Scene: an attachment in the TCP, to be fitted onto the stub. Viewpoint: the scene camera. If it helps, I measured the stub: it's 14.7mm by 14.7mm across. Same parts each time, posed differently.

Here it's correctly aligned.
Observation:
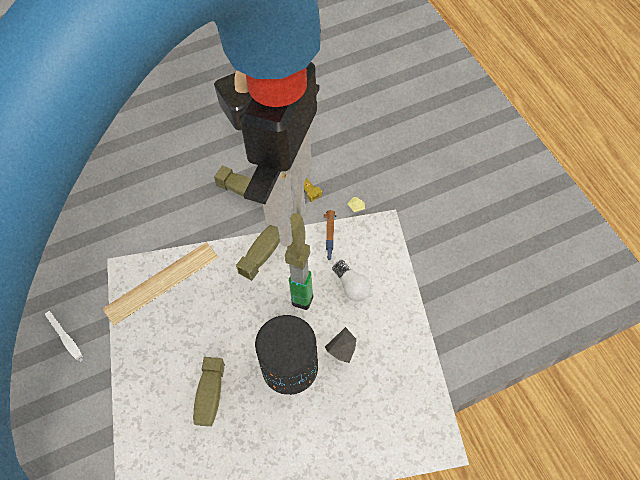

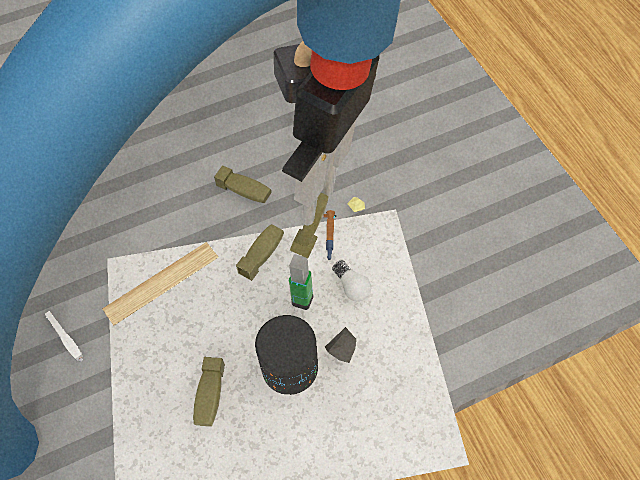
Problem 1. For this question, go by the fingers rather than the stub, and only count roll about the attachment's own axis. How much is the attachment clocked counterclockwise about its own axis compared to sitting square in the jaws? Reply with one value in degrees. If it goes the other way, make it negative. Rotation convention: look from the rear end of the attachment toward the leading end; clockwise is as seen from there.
+9
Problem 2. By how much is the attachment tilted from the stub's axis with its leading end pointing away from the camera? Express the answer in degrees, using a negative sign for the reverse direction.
-11
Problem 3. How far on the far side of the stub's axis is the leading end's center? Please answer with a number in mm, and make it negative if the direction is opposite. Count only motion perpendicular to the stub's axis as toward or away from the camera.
+3
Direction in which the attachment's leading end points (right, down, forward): [-0.28, 0.66, 0.70]

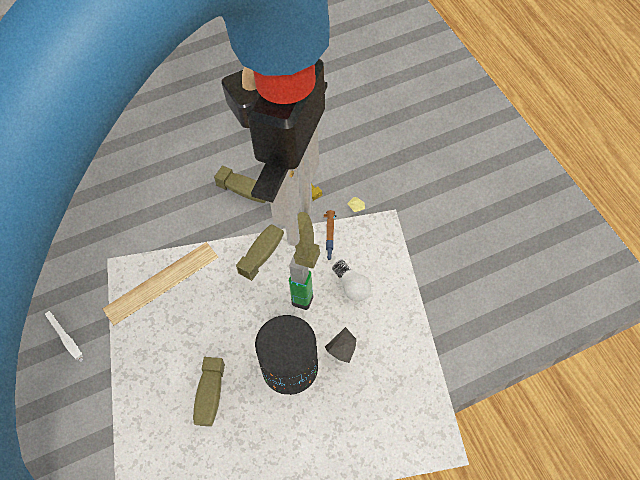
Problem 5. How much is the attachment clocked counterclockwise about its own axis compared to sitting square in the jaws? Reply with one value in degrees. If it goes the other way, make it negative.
-1
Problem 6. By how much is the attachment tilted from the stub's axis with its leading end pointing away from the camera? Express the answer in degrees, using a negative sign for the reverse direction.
-1
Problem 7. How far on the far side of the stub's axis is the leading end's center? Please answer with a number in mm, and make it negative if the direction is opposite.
-4
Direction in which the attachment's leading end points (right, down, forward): [0.08, 0.52, 0.85]

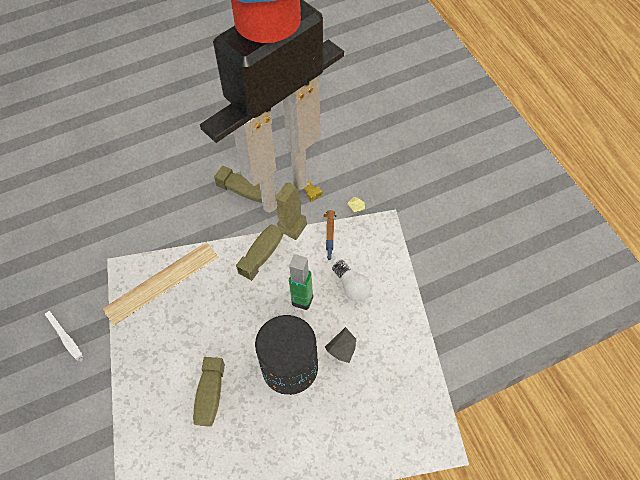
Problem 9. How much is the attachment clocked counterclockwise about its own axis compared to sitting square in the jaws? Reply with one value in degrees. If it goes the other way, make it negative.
+16
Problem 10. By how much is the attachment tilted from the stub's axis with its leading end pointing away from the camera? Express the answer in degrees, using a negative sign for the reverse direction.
+6
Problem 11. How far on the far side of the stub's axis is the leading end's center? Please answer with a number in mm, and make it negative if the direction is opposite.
0
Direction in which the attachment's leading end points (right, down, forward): [0.05, 0.42, 0.91]

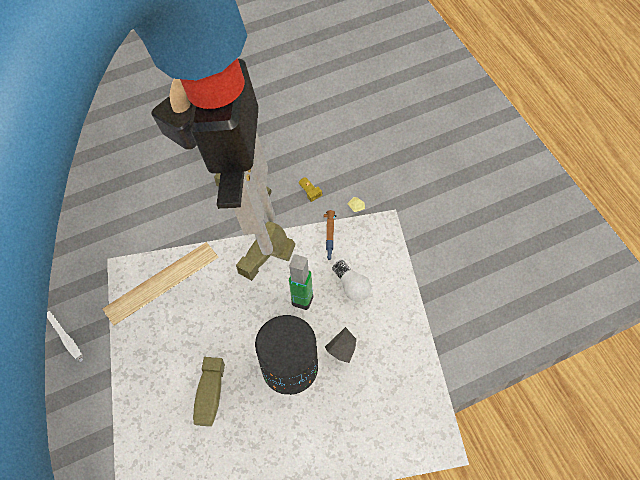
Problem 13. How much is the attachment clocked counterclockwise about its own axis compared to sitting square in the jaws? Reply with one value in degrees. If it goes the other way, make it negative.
-22
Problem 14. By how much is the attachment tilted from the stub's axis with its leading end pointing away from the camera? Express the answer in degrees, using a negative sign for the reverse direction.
+15
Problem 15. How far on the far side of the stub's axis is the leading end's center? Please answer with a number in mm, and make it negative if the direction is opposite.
+9
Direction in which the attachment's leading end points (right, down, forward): [0.15, 0.25, 0.96]

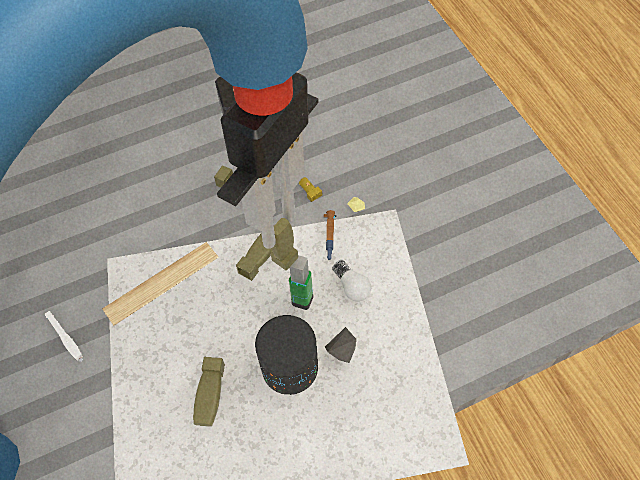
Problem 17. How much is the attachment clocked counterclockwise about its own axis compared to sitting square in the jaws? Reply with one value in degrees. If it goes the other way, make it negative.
-7
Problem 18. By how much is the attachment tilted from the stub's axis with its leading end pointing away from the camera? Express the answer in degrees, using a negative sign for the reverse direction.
+3
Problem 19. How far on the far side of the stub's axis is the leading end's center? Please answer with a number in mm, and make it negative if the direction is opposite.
+5
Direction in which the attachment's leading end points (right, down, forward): [0.02, 0.46, 0.89]

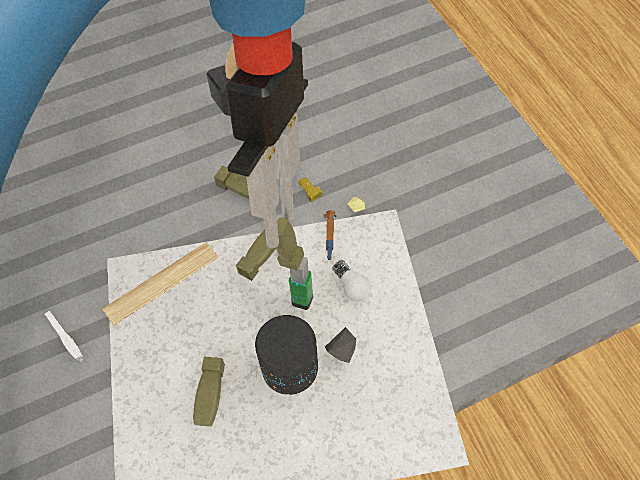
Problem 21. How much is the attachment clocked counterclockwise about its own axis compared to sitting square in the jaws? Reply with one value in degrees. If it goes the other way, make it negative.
-1
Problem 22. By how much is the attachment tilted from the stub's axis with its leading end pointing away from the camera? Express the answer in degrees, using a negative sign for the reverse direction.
+2
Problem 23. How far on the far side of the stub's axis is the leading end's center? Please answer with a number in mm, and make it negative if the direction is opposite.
0
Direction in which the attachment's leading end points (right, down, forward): [0.12, 0.47, 0.87]

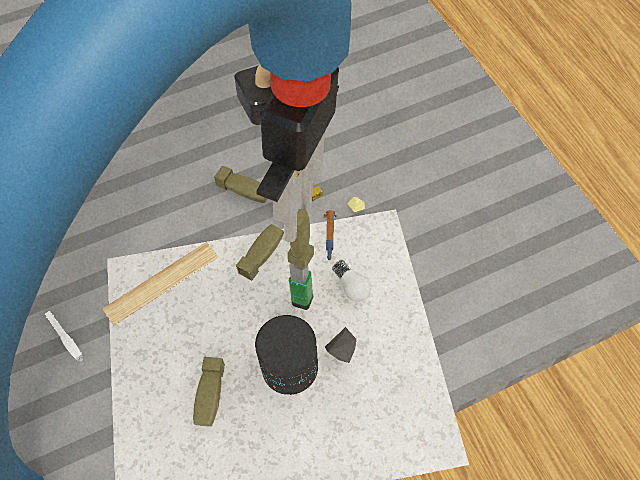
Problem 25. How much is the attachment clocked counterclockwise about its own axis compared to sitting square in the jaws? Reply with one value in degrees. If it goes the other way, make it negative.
-3
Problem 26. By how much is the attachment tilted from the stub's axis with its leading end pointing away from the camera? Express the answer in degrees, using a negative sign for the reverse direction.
-4
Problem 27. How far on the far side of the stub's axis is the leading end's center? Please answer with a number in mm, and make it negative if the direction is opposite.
-1
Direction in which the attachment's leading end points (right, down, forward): [0.00, 0.57, 0.82]
